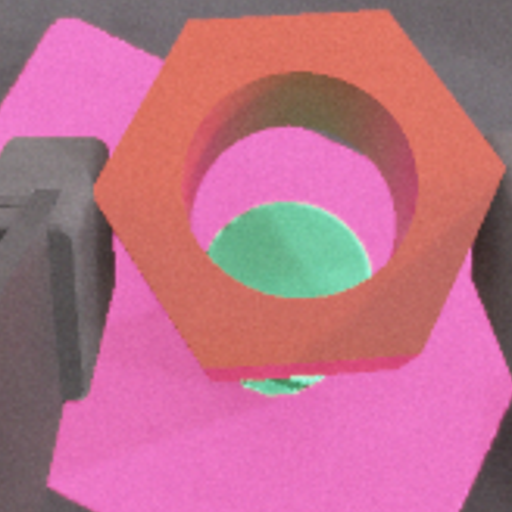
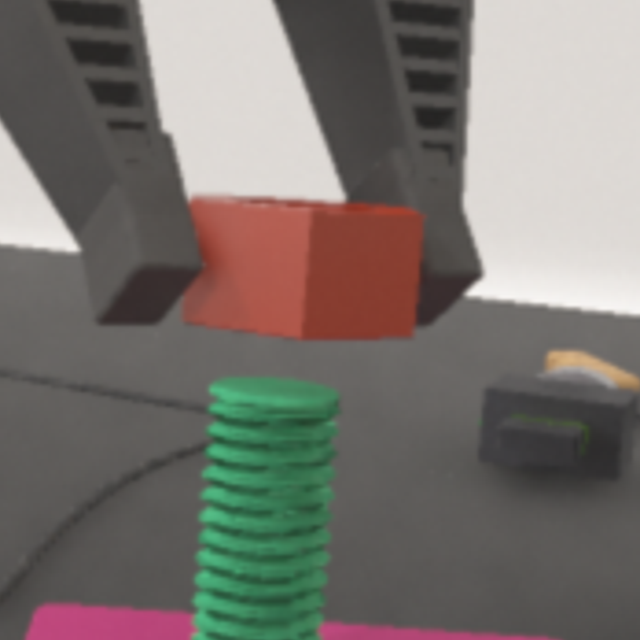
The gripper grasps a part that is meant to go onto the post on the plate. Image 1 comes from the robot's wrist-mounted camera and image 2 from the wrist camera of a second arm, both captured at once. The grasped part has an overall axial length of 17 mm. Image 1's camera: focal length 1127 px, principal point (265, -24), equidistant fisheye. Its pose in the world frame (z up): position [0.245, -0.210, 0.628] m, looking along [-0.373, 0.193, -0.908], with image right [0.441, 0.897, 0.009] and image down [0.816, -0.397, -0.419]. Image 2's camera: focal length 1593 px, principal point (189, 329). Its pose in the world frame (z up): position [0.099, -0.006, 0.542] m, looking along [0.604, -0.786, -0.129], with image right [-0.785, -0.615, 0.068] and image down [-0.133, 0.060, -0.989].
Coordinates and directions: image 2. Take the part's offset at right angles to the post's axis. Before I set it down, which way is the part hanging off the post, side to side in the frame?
Right
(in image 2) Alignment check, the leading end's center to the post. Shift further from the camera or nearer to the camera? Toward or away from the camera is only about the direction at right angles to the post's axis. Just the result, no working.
further
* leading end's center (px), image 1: (293, 222)
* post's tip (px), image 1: (286, 283)
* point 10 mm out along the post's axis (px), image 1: (288, 268)
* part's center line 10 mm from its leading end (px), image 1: (297, 200)
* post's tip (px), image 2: (275, 387)
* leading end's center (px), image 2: (293, 322)
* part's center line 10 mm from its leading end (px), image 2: (299, 253)
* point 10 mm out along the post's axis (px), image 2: (280, 320)
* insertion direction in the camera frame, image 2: [-0.07, 0.99, 0.13]
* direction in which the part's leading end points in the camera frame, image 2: [-0.07, 0.99, 0.13]
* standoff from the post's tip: 10.2 mm
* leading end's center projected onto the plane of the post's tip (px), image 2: (288, 393)
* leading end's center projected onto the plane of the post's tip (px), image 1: (290, 241)
